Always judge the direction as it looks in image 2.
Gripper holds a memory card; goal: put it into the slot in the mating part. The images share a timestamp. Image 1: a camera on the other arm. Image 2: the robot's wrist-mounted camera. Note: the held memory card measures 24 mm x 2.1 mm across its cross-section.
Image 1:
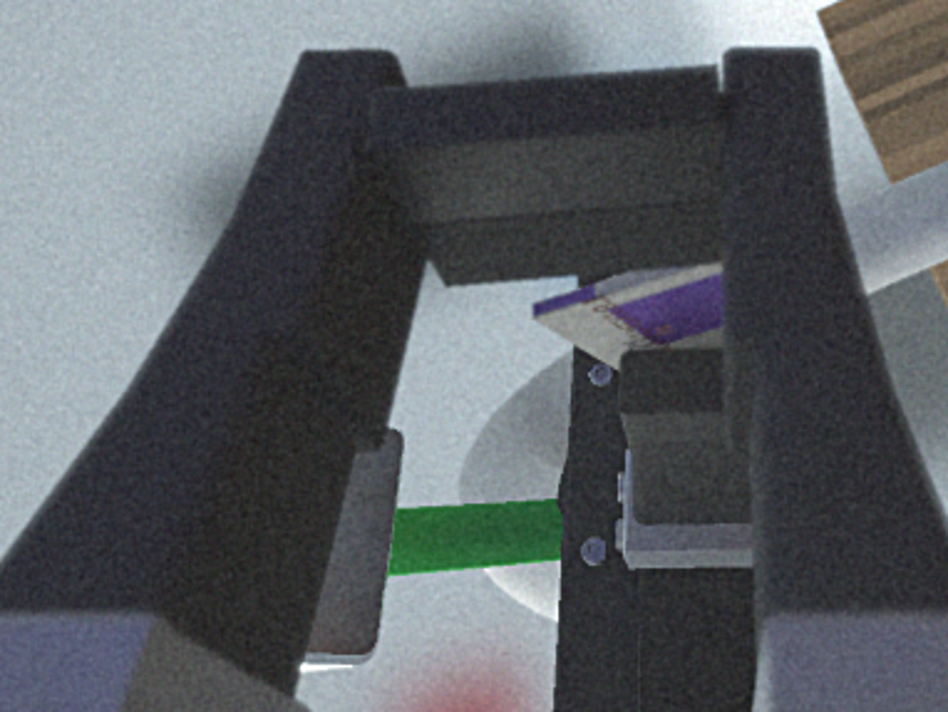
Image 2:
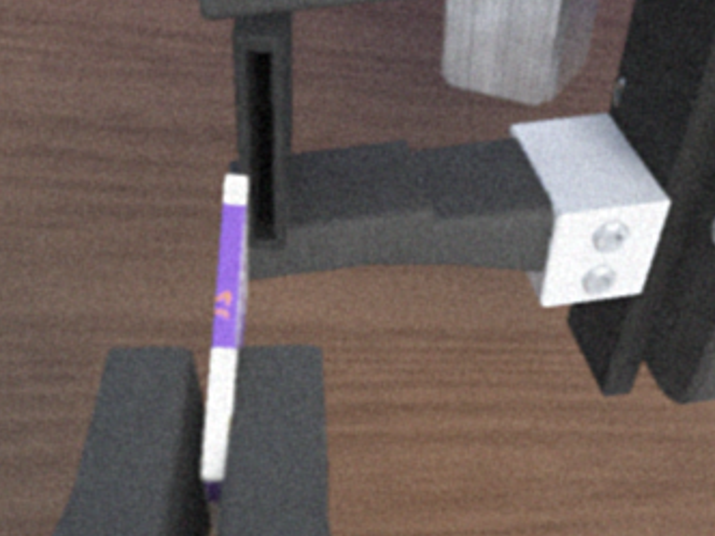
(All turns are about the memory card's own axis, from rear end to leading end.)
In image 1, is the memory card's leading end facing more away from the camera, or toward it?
Toward
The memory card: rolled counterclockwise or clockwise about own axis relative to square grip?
Clockwise
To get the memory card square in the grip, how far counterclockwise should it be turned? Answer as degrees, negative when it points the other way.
+7.6
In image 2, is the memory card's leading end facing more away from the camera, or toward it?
Away
